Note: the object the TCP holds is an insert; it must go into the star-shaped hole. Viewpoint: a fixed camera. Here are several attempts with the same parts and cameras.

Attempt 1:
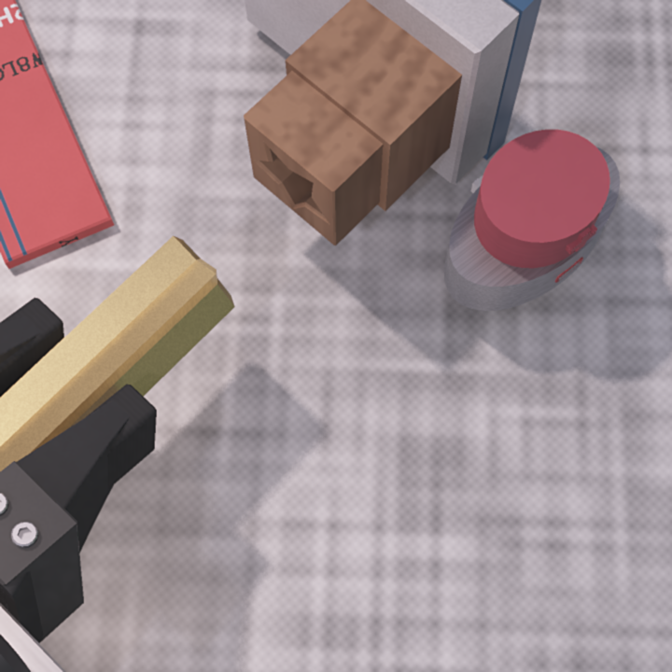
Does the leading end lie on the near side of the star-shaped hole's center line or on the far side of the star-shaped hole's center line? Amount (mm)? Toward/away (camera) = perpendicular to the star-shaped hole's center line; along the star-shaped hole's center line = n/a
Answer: 0.0 mm
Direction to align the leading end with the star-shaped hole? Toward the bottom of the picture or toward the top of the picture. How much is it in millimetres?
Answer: 0.0 mm
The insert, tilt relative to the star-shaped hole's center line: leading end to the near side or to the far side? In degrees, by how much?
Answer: 0°
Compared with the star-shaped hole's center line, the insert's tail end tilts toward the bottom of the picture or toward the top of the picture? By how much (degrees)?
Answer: 0°
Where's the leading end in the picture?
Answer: (203, 267)
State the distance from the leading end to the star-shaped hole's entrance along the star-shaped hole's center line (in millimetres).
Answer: 28.2

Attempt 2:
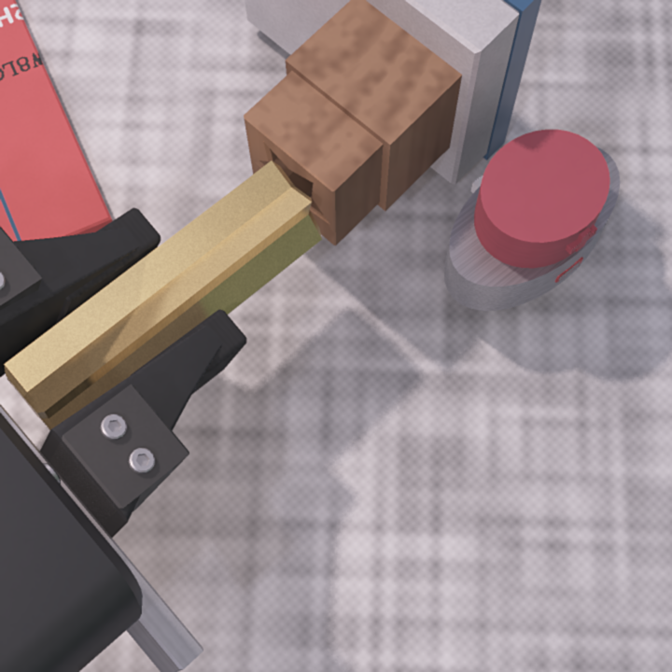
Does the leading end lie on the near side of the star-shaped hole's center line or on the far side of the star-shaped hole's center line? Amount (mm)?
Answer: 5.6 mm to the near side
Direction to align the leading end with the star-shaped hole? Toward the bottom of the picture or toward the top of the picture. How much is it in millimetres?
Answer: 2.8 mm up
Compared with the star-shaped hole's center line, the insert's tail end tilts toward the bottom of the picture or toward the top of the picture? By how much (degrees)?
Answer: 6° up
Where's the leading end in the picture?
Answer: (294, 196)
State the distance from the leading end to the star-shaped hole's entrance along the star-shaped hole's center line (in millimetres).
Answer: 3.1

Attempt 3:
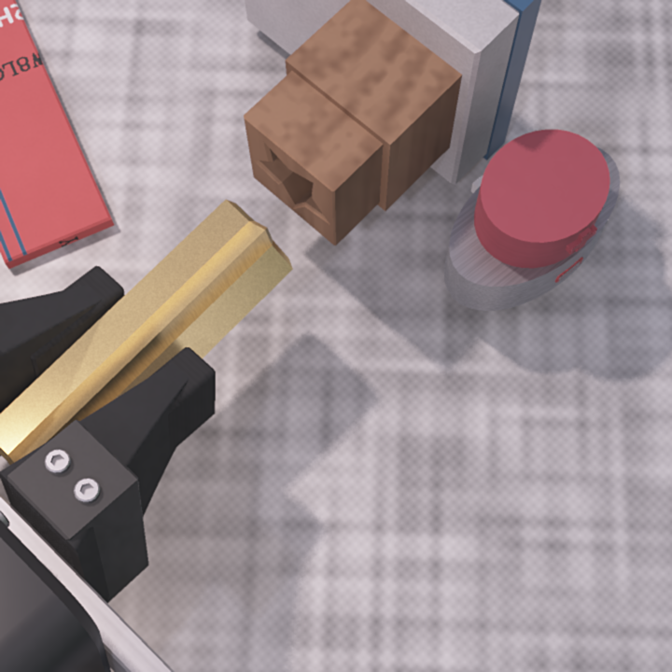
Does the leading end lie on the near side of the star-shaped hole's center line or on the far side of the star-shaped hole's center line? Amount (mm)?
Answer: 3.2 mm to the near side
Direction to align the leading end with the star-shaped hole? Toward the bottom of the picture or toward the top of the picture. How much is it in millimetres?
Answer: 3.3 mm up
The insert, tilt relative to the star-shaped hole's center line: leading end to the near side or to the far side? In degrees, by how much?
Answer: 3° to the near side
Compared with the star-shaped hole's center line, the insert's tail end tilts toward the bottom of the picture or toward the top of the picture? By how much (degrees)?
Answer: 0°
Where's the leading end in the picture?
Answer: (260, 232)
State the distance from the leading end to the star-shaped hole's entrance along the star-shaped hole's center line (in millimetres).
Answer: 13.8

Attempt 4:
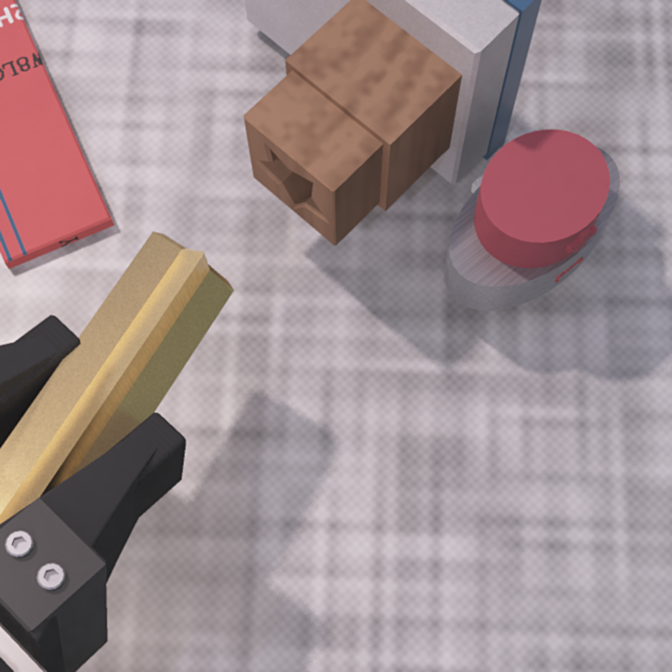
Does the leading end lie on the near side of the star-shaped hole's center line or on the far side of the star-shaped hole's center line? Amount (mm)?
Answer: 7.5 mm to the near side
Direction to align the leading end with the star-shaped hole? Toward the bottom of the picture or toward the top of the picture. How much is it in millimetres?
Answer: 2.8 mm down
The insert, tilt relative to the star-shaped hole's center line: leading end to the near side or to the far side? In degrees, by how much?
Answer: 8° to the far side
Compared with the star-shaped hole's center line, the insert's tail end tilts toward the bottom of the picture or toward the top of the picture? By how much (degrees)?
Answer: 12° down
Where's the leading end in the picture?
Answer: (192, 260)
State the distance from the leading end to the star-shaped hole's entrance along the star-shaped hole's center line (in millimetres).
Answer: 30.3

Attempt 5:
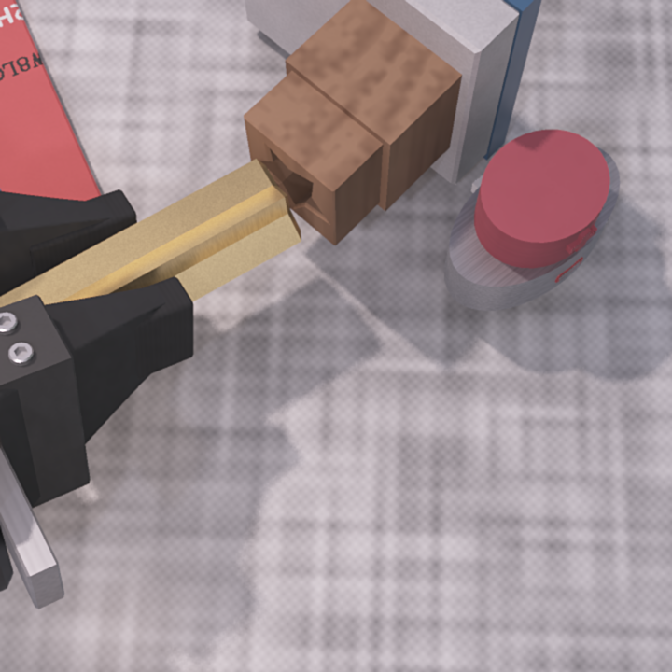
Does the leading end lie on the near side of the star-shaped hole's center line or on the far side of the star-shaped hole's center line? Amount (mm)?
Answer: 3.1 mm to the far side
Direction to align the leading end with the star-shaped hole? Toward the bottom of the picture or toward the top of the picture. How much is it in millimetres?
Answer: 1.0 mm up
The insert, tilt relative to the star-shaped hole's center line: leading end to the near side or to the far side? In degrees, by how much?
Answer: 6° to the near side
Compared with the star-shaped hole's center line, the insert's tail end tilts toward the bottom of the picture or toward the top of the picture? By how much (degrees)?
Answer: 15° up
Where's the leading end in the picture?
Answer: (281, 198)
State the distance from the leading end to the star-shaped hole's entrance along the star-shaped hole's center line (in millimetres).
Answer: 3.1

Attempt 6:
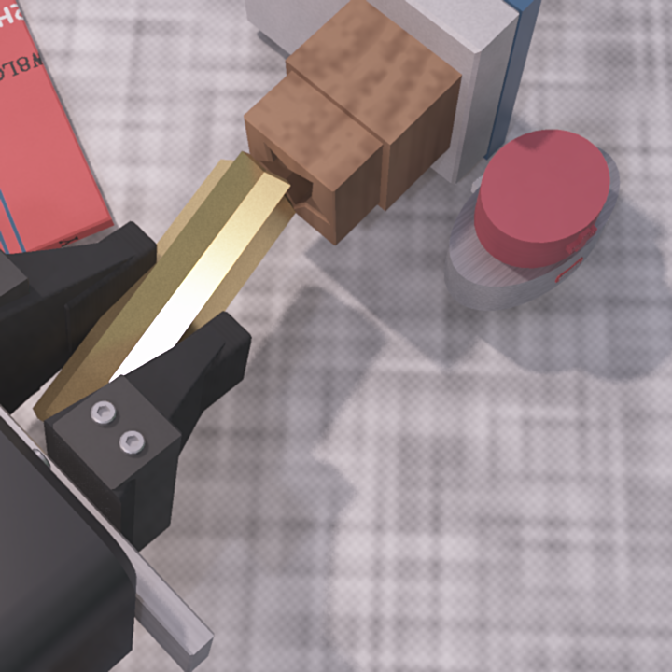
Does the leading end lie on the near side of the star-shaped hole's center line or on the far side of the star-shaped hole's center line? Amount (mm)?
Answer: 2.0 mm to the far side
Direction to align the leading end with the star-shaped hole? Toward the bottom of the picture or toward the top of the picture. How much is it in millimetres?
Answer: 5.4 mm down
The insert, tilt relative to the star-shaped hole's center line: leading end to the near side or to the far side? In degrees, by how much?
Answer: 3° to the far side
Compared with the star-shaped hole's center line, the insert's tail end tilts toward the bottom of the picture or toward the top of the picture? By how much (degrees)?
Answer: 9° down
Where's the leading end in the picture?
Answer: (263, 177)
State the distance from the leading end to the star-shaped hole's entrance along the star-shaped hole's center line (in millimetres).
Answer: 3.0

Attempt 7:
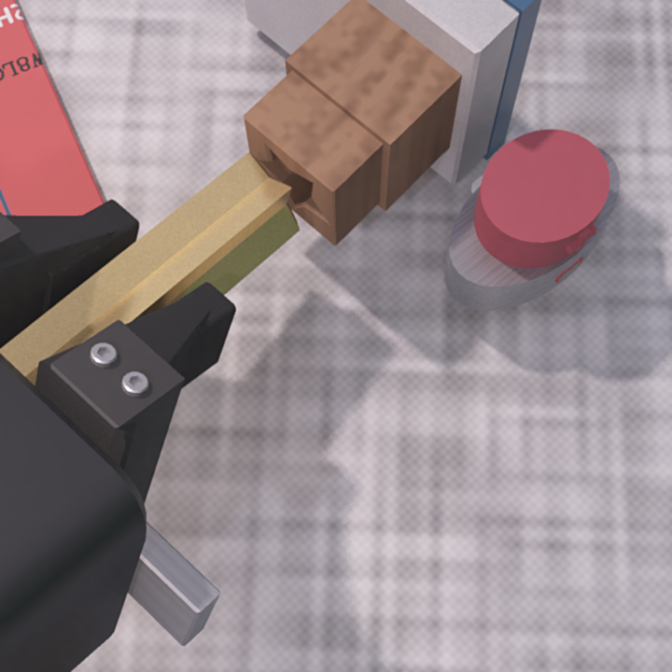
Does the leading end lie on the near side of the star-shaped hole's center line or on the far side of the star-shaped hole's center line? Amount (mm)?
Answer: 0.6 mm to the far side
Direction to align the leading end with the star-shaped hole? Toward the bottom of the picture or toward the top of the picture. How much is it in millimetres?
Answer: 2.0 mm down
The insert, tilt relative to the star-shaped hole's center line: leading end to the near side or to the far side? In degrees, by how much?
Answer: 11° to the far side
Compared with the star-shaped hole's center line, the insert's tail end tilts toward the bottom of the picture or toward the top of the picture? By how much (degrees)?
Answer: 4° up
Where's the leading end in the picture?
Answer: (270, 190)
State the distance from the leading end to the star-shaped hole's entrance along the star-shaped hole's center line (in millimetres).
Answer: 4.3

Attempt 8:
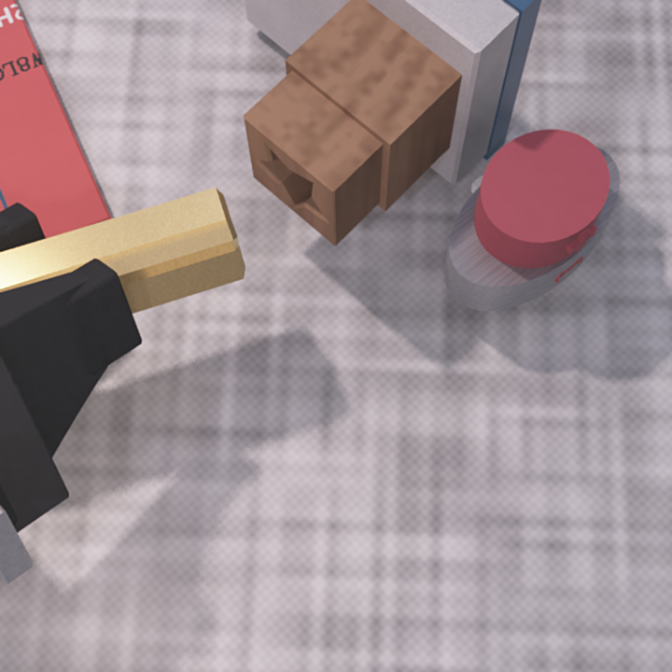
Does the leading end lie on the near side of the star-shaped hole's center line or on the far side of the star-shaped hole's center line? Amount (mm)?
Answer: 3.4 mm to the near side
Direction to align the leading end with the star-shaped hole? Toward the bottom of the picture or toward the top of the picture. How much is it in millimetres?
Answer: 1.5 mm down
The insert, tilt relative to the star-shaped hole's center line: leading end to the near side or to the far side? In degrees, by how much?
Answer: 11° to the near side
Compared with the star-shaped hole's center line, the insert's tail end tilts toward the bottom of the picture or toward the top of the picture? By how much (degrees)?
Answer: 26° up
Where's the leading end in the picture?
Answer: (233, 229)
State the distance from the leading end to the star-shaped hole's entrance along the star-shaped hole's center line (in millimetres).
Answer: 17.9
